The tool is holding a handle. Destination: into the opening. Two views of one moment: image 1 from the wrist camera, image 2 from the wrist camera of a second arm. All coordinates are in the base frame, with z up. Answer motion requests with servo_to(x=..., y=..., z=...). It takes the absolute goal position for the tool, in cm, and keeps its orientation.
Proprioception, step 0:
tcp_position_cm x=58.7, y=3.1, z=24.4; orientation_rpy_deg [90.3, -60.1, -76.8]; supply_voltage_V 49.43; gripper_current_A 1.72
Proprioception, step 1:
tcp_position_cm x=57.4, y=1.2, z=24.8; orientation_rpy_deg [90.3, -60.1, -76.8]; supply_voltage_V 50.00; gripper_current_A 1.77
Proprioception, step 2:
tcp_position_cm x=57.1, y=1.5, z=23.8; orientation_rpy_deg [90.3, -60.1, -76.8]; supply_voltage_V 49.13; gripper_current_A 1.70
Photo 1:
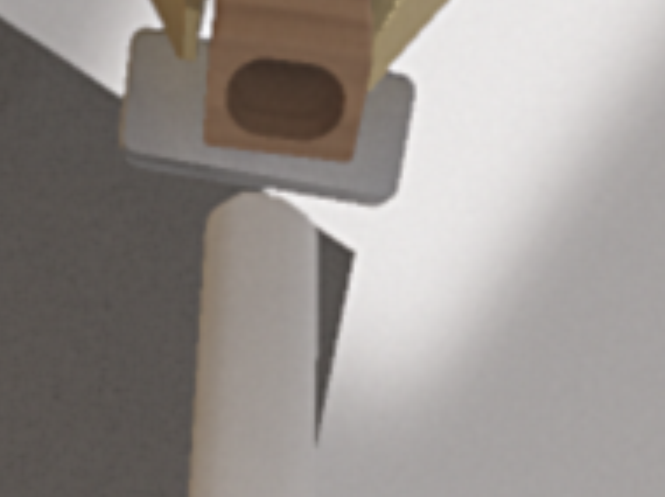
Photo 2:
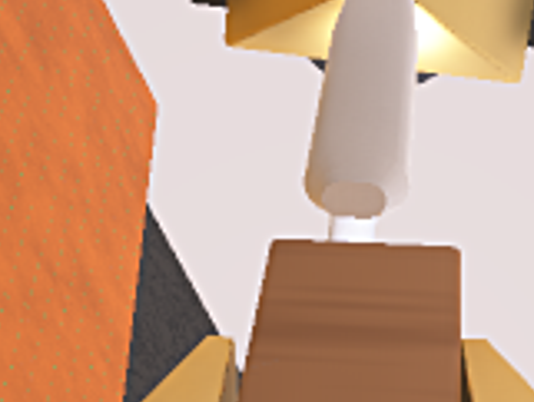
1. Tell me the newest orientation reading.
[90.3, -60.1, -76.8]
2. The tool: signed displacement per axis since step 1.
x=-0.3, y=0.3, z=-1.0
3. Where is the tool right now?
x=57.1, y=1.5, z=23.8
